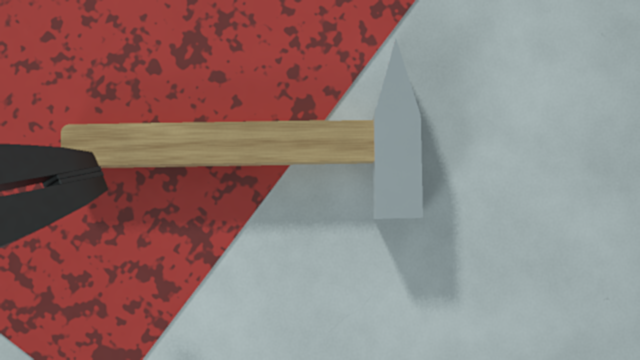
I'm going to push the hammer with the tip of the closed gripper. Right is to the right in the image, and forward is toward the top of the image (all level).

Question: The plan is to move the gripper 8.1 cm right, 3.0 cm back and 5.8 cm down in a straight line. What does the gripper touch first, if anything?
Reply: The table
